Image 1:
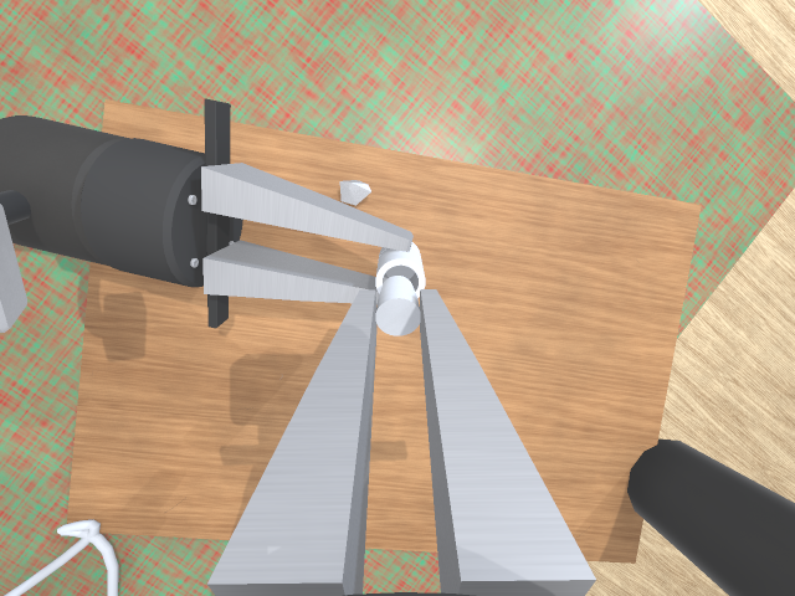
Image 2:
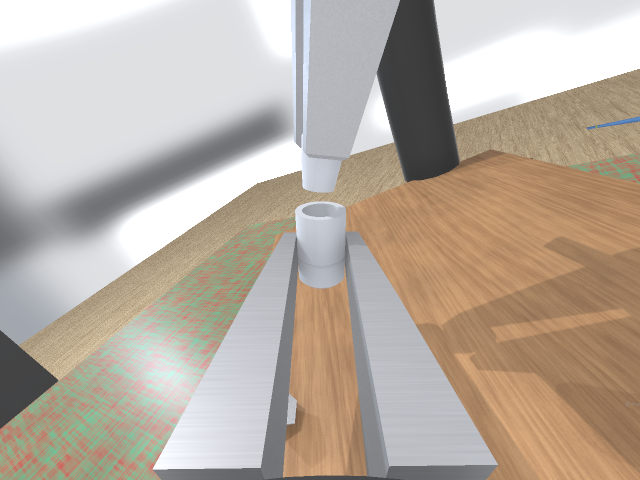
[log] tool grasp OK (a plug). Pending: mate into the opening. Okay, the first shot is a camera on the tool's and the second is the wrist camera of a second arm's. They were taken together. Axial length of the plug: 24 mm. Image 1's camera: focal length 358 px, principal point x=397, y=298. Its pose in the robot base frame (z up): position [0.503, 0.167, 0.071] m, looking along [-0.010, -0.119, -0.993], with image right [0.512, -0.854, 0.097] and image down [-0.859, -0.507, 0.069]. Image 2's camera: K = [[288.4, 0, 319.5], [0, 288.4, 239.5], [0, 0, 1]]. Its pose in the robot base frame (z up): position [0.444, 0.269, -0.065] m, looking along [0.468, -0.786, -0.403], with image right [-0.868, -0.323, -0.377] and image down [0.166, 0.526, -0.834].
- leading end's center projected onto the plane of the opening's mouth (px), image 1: x=397, y=280
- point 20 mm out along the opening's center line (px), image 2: x=319, y=169
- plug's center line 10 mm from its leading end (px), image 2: x=320, y=166
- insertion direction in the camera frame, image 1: [0.00, -0.42, 0.91]
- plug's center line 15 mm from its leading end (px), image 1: x=398, y=306
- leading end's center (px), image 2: x=318, y=188
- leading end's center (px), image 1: x=397, y=289
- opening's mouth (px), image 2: x=320, y=209
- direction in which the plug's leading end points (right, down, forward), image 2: [-0.10, 0.90, 0.42]
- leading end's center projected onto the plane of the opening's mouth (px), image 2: x=318, y=211
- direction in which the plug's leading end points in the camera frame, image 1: [-0.02, -0.53, 0.85]
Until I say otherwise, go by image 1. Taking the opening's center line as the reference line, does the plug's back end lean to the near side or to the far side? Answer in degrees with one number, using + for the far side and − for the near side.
7
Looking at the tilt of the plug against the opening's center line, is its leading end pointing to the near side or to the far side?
near side
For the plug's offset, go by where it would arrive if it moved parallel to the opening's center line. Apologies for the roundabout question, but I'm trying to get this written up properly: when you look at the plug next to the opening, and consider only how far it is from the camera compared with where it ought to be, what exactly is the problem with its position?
It's too close to the camera
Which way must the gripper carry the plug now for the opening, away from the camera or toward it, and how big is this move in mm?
Away from the camera, 1.3 mm.
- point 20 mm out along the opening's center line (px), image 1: x=401, y=298
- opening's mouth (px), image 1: x=400, y=282
